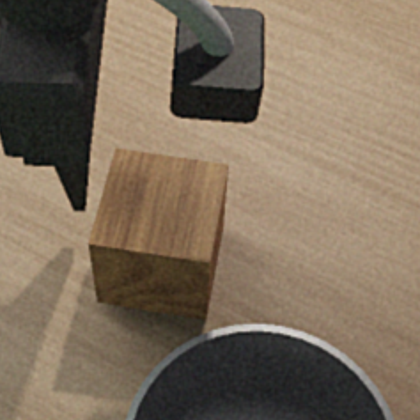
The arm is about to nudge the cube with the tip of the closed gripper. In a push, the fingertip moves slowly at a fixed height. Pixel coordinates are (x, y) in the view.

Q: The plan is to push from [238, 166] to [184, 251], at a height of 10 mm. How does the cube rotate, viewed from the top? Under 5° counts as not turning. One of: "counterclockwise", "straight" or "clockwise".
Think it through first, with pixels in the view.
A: In the view, it goes mostly down.
The center of mass is at [161, 234]. Projected to the push's height, it's at [161, 254].
The push's line passes right of the center of mass.
Pushing down, right of the center of mass, turns it clockwise.
Answer: clockwise
